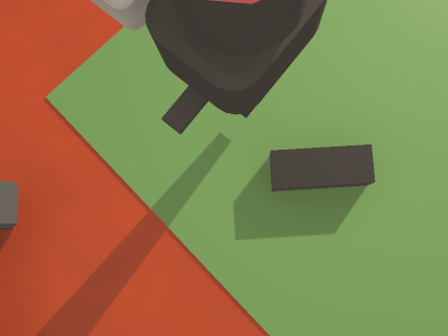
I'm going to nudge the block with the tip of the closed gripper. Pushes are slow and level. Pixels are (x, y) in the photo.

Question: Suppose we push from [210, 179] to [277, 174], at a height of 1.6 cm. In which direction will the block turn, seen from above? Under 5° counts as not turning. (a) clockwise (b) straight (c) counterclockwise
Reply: b
